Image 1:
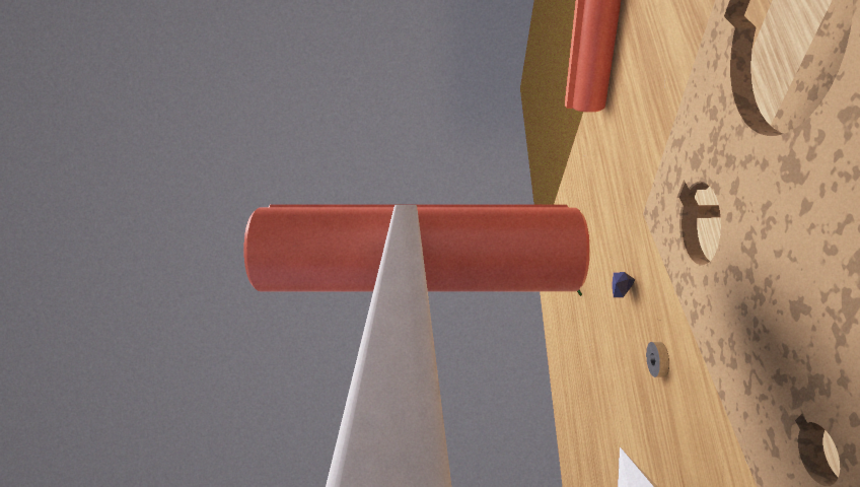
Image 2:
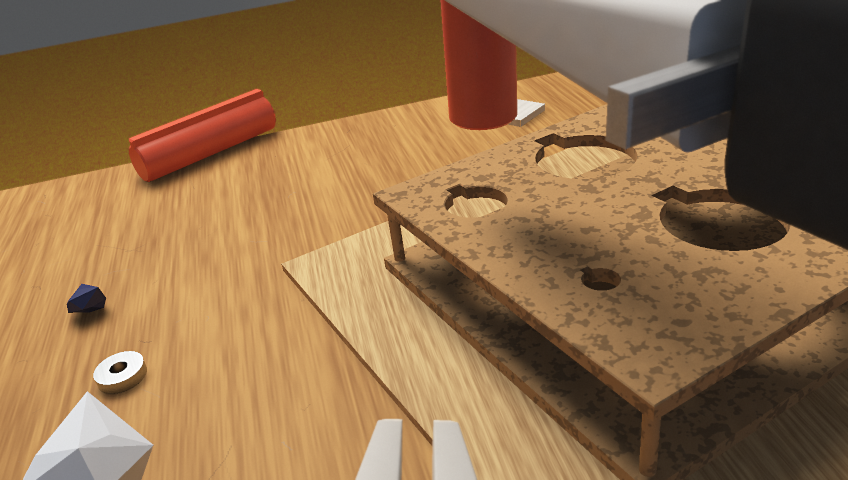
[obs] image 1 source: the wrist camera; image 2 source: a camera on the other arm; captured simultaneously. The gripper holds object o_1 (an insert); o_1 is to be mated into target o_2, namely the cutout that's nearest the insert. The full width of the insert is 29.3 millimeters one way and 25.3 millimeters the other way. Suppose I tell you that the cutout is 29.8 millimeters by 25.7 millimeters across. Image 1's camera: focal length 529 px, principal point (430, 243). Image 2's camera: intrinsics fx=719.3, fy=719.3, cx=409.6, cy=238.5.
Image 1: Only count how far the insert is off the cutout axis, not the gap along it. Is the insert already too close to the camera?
Yes

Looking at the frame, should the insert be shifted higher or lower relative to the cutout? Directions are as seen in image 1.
Higher
